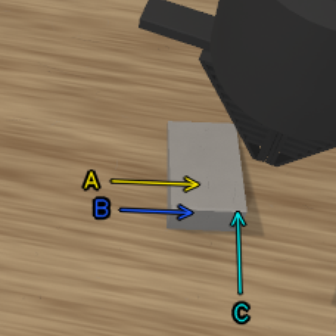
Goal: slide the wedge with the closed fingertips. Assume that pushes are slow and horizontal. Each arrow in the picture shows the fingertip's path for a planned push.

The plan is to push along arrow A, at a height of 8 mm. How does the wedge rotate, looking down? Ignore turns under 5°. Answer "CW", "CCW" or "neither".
neither
